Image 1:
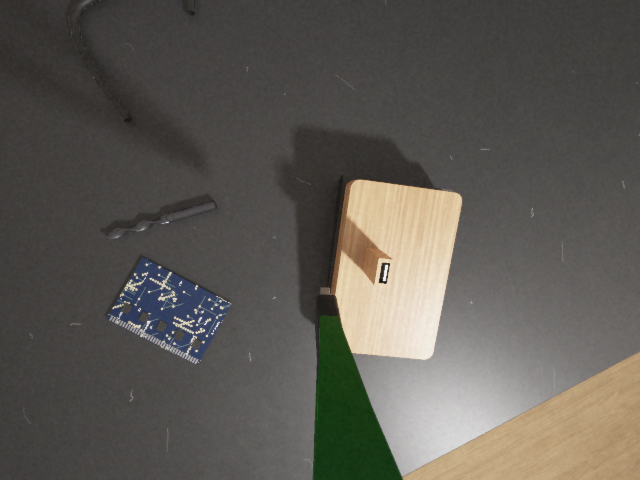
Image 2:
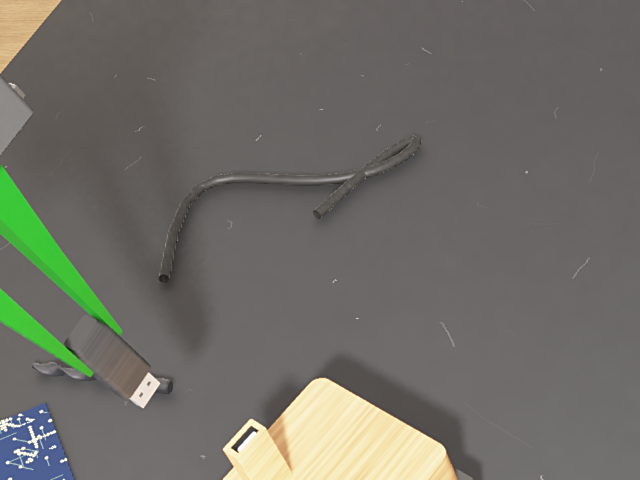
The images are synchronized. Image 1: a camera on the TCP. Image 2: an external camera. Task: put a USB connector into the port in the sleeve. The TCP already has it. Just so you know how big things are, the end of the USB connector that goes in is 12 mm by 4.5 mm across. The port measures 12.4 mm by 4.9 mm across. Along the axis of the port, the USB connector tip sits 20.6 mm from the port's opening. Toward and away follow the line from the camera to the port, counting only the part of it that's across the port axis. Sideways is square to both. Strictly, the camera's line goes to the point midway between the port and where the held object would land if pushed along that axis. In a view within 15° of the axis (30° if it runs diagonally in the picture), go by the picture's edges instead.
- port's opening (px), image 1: (384, 273)
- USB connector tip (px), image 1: (324, 298)
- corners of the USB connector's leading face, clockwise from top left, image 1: (320, 287), (329, 287), (327, 308), (319, 308)
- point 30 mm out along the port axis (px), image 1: (400, 288)
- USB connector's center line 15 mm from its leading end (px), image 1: (325, 313)
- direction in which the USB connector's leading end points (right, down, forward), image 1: [-0.05, -0.31, 0.95]
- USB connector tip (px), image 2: (148, 393)
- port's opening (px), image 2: (244, 439)
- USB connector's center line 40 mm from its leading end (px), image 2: (94, 345)
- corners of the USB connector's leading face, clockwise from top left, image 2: (153, 379), (160, 383), (143, 408), (135, 404)
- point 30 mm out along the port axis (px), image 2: (217, 395)
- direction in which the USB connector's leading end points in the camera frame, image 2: [0.40, 0.54, 0.74]
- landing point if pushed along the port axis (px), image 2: (168, 422)
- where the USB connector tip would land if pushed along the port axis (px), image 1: (321, 286)
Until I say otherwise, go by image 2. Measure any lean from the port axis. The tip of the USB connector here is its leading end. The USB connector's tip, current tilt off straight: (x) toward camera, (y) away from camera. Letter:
y
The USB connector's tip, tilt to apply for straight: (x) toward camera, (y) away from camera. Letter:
x
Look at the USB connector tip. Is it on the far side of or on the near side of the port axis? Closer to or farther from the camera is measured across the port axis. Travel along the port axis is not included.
far side
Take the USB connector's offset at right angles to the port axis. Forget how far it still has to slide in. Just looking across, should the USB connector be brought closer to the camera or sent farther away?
closer
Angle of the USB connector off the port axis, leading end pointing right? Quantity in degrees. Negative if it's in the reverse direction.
9
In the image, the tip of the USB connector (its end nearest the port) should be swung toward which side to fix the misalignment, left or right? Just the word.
left
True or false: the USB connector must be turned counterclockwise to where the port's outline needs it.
False
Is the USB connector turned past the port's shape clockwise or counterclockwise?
counterclockwise
